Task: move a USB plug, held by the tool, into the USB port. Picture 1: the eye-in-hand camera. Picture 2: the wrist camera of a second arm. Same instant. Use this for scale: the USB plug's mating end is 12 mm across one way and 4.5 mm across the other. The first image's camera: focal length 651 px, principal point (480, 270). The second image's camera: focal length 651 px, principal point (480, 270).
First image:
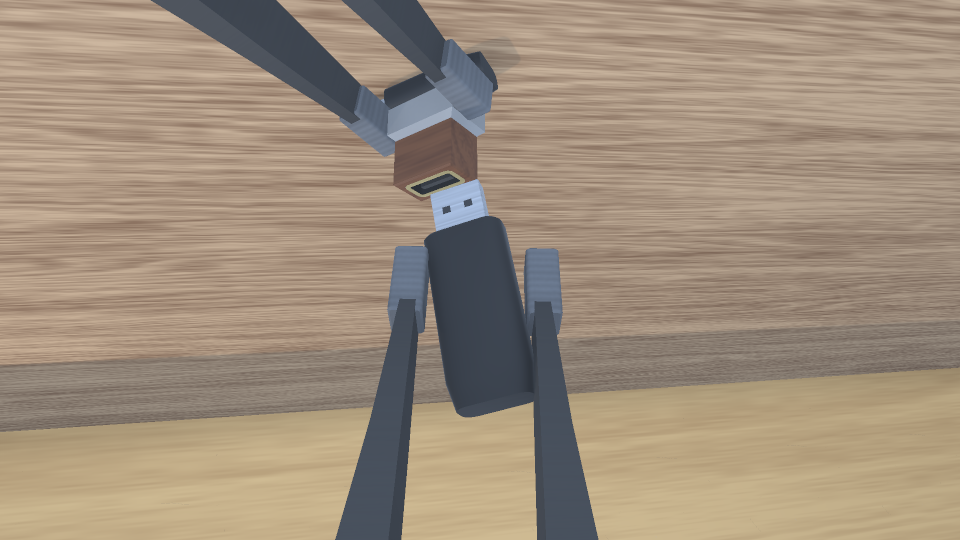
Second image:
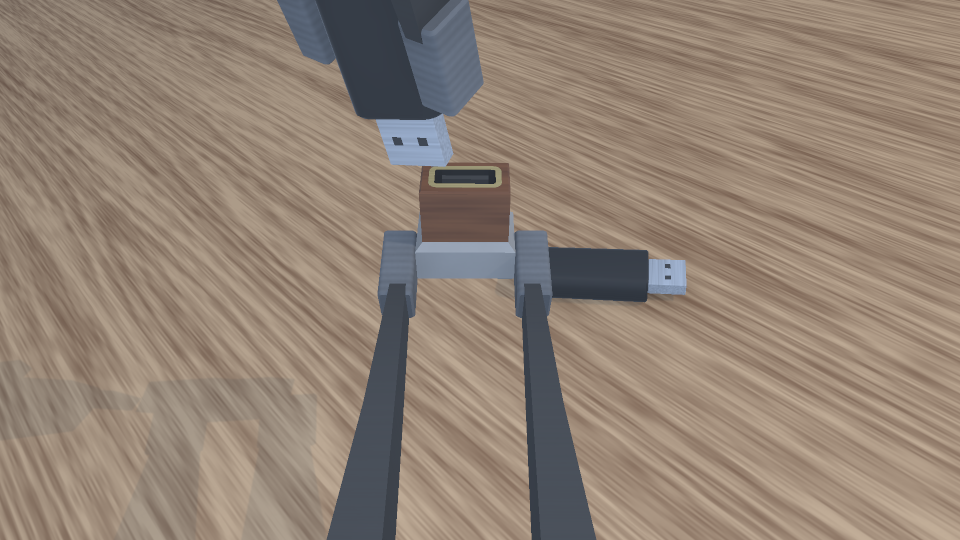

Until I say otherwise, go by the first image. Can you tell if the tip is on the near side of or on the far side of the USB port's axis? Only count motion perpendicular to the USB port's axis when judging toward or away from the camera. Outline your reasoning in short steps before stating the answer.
The first image: tip at (456, 190), USB port at (435, 184)
The second image: tip at (422, 159), USB port at (465, 176)
Let g be the gap along the axis, d the offset away from the first image's camera, and s the offset to the right in the first image
s ≈ 5.2 mm
In the first image it looks 1.4 mm out along the axis: 0.88 g + 0.48 d - 0.01 s = 1.4
In the second image it looks -8.4 mm across the axis (right is positive): 0.65 d - 0.76 s = -8.4
Solving: g = 5.4 mm, d = -6.8 mm
Answer: near side

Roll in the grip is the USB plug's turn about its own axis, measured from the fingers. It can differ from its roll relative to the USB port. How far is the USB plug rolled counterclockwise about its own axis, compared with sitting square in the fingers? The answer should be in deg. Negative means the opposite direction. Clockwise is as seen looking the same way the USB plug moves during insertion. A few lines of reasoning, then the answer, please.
Across its tip, its midline runs from (433, 198) to (480, 183)
Square in the fingers, that would run from (431, 194) to (481, 187)
So it's rolled about 17° counterclockwise
Answer: 17

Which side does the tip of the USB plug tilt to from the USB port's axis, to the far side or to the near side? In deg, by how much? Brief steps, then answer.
If it were straight, the USB plug would be seen about 62° from end-on
It's seen about 56° from end-on
Its rear end leans 62 - 56 = 6° to the near side, so its tip points to the far side
Answer: 6° to the far side

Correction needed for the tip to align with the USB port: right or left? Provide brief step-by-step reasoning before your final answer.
Tip at (456, 190), USB port at (435, 184)
Gap along the axis ≈ 5.4 mm
Pushed straight in, it lands at (456, 170)
Its miss has a component of 21.4 px right
Scale that way ≈ 4.1 px/mm
Offset = 21.4 / 4.1 = 5.2 mm
Answer: left

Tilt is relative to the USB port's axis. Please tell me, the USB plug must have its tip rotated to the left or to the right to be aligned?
To the right.

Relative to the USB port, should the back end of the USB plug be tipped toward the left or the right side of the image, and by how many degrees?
Toward the left side, 9 degrees

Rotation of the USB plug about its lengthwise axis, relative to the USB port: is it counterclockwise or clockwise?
clockwise
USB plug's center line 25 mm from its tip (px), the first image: (474, 284)
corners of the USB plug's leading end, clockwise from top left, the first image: (429, 193), (477, 178), (483, 188), (436, 203)
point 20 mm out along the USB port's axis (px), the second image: (464, 86)
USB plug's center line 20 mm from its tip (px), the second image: (393, 65)
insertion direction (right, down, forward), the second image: [-0.01, 0.72, 0.69]
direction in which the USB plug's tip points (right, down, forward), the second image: [0.19, 0.71, 0.67]
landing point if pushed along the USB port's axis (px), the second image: (423, 182)
